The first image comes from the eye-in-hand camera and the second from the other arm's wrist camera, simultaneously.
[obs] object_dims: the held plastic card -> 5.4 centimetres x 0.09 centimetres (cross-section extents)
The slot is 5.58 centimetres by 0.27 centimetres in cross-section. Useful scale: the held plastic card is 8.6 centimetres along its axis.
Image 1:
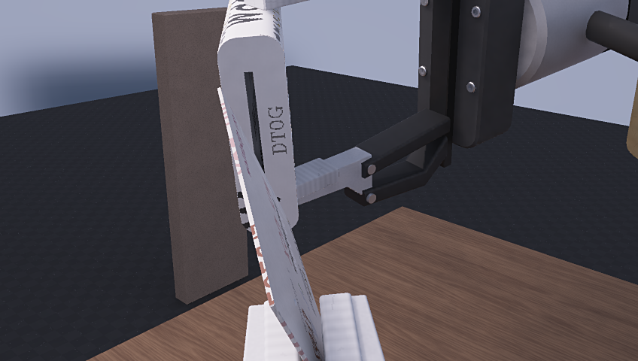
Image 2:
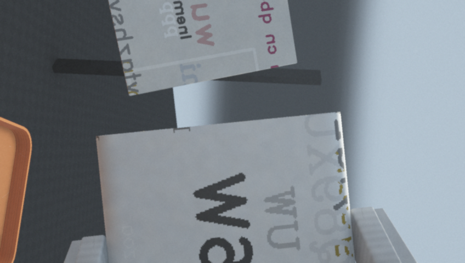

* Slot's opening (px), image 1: (258, 152)
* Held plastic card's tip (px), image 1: (256, 160)
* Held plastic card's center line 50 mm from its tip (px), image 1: (287, 268)
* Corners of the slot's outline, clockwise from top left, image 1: (243, 72), (252, 71), (270, 222), (262, 223)
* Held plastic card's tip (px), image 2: (218, 78)
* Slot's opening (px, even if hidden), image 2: (208, 125)
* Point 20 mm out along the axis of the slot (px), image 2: (201, 59)
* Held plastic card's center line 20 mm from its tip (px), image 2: (205, 11)
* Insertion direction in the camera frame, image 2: [0.10, 1.00, 0.00]
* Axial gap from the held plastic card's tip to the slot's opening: 14 mm
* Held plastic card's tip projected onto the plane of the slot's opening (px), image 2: (222, 124)
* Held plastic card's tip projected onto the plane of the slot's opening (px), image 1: (256, 140)

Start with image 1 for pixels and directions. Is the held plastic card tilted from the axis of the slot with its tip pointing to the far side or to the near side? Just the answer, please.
Near side

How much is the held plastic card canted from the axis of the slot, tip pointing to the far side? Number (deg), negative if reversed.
-4

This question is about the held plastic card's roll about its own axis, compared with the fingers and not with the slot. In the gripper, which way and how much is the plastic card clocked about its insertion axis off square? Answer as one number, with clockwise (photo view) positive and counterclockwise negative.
-17°

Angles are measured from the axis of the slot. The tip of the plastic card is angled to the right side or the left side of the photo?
It is angled to the left side.

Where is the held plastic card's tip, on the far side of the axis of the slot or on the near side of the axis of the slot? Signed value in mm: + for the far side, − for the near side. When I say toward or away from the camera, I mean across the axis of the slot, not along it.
-4

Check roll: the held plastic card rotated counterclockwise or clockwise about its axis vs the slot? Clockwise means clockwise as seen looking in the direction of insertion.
Counterclockwise

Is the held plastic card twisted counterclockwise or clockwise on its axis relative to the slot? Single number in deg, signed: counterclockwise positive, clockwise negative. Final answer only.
+17

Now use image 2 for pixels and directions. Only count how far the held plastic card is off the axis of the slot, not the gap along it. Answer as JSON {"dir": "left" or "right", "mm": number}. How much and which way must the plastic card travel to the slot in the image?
{"dir": "left", "mm": 4}

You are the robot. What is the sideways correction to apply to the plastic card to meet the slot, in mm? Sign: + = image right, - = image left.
-4 mm
